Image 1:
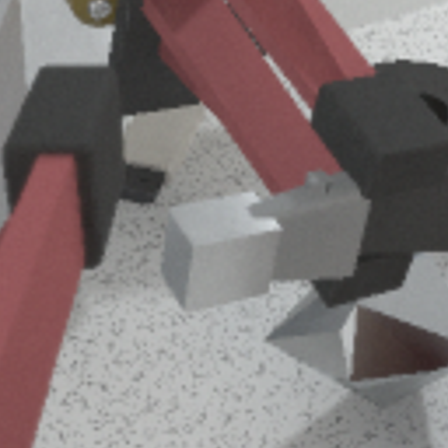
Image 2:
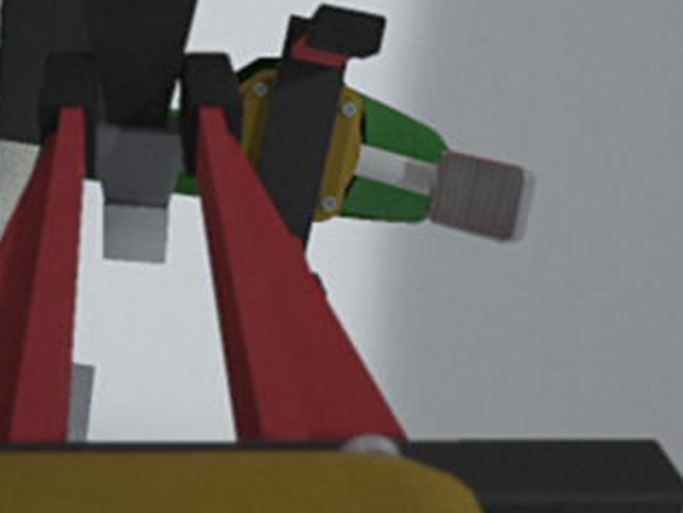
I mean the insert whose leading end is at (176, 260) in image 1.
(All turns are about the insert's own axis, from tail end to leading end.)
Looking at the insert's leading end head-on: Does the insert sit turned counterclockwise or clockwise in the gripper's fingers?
counterclockwise
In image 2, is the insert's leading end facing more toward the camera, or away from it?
away
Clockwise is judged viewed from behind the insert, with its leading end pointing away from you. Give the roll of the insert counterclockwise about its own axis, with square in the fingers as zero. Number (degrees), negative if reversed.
-7
